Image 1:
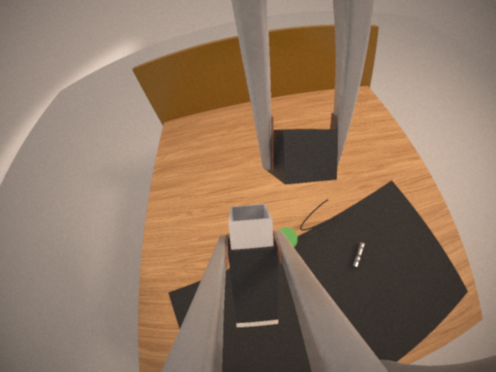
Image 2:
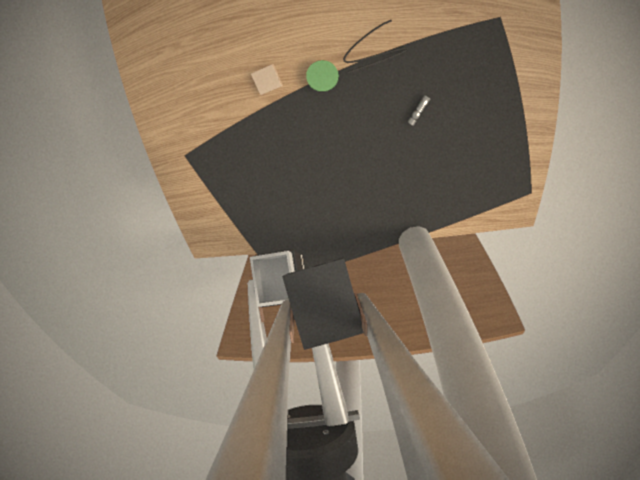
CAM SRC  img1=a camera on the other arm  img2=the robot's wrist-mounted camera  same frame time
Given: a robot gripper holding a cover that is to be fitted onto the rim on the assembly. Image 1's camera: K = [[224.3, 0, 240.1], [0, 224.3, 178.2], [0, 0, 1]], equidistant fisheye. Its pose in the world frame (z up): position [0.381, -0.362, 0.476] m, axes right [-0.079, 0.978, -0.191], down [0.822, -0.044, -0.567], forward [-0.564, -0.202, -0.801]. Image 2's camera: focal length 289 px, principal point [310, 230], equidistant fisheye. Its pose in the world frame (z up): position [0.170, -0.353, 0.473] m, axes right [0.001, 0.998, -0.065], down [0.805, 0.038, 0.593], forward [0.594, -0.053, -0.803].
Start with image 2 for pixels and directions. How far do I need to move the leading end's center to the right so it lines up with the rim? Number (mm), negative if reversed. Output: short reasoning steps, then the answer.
Leading end at [322, 297], rim at [272, 279]
Gap along the axis ≈ 26.0 mm
Pushed straight on, it lands at [322, 294]
Its miss has a component of 50.0 px to the right
Scale that way ≈ 1.47 px/mm
Offset = 50.0 / 1.47 = 34.0 mm
Final answer: -34.0

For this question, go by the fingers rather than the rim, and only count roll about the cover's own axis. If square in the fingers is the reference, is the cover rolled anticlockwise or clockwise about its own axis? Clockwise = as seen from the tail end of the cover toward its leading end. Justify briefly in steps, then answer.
Across its leading end, its midline runs from [296, 305] to [348, 290]
Square in the fingers, that would run from [295, 300] to [349, 295]
So it's rolled about 11° anticlockwise
Final answer: Anticlockwise

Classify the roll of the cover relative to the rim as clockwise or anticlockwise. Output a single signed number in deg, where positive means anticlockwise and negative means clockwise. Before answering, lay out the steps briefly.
Across its leading end, its midline runs from [296, 305] to [348, 290]
Matched to the rim, that would run from [295, 302] to [348, 293]
So it's rolled about 7° anticlockwise
Final answer: +7

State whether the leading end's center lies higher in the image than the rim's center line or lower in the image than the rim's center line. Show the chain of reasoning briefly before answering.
Leading end at [322, 297], rim at [272, 279]
Gap along the axis ≈ 26.0 mm
Pushed straight on, it lands at [322, 294]
Its miss has a component of 15.2 px toward the bottom of the picture
Scale that way ≈ 1.47 px/mm
Offset = 15.2 / 1.47 = 10.3 mm
Final answer: Lower

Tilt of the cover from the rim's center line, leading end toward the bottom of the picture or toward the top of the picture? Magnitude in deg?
Up, 3 deg

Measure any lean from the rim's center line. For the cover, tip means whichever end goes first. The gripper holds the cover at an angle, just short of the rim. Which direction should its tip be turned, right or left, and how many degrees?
Right, 2 degrees

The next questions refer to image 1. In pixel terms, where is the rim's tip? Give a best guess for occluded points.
[249, 212]

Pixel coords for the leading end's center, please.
[298, 175]

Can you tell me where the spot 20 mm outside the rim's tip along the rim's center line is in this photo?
[246, 184]

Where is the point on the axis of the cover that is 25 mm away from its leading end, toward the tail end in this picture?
[298, 134]

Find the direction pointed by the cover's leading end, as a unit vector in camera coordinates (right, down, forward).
[0.05, 0.97, 0.22]

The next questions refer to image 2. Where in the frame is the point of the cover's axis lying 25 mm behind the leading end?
[323, 304]

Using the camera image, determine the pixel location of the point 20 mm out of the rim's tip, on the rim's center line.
[267, 279]

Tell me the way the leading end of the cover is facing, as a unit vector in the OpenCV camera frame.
[0.01, 0.10, 1.00]

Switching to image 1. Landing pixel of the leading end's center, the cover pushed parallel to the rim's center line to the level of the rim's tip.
[299, 215]
